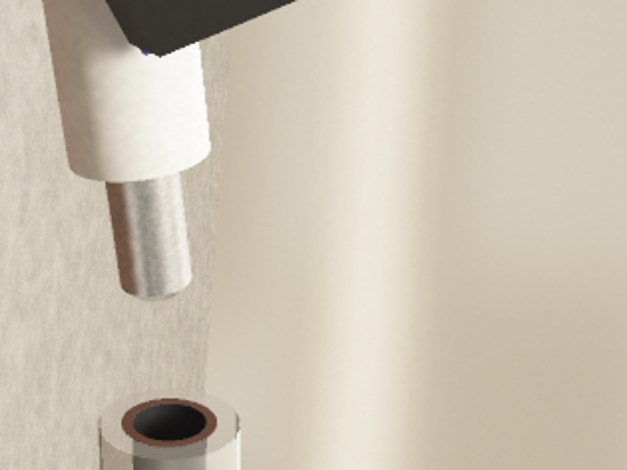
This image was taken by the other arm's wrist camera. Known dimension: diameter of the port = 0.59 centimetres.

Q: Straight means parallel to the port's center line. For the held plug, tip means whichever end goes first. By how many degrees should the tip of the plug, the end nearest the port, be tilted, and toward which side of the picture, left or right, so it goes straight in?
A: 6° to the left
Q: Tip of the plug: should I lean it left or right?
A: Left.
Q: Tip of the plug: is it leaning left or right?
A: Right.
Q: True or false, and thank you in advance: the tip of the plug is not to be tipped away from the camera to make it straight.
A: True
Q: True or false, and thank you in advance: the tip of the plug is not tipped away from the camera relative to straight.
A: False
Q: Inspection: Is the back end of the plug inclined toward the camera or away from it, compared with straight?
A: The back end is inclined 3° toward the camera.
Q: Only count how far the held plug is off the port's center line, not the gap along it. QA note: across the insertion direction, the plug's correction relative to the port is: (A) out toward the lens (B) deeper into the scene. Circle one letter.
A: A
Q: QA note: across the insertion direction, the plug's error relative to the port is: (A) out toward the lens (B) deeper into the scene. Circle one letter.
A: B
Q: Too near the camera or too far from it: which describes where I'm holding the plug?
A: Too far from it.
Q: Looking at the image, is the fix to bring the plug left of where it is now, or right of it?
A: The fix is to bring it right.
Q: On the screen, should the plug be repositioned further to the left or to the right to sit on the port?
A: It should be repositioned further to the right.
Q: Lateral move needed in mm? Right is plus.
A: 0.8 mm
